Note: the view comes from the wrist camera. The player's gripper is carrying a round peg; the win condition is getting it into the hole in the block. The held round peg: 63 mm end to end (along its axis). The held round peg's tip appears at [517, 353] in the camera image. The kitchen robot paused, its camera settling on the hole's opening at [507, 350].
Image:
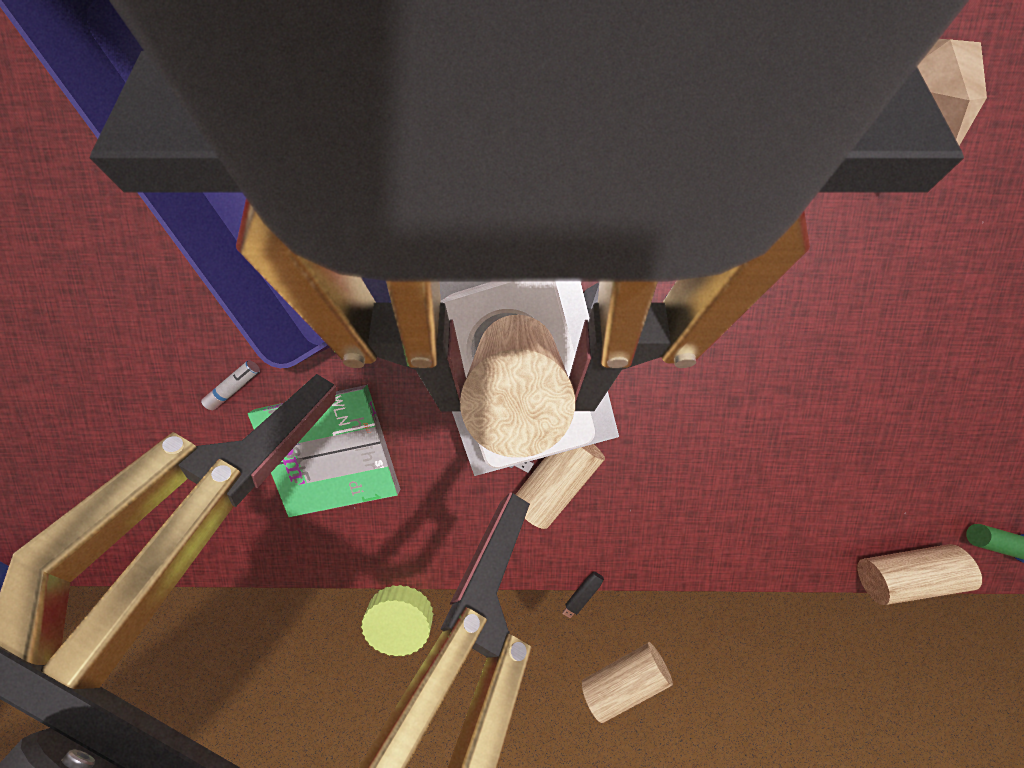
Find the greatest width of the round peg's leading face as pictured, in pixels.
78 px

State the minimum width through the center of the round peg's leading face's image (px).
76 px

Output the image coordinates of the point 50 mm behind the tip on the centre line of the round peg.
[517, 390]

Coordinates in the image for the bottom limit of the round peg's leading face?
[517, 390]

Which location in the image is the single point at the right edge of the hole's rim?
[544, 350]

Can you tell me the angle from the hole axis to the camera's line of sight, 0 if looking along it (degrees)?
11 degrees

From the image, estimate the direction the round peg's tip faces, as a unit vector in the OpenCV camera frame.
[0.01, -0.29, 0.96]

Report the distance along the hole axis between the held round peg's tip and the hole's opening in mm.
Can't tell exactly from nearly end-on: roughly 0 to 22 mm. A look from the side would settle it.

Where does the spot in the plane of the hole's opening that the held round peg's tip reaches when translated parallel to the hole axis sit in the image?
[516, 345]

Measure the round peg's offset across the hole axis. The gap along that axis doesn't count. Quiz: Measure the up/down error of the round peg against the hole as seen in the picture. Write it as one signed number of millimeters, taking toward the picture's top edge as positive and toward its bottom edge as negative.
+2.1 mm

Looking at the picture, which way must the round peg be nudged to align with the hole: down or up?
Down

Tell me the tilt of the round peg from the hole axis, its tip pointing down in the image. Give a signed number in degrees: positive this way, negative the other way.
-1

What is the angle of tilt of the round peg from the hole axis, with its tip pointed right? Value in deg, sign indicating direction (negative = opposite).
+1

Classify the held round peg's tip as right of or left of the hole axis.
Right

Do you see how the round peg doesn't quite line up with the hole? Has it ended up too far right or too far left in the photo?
It's ended up too far right.
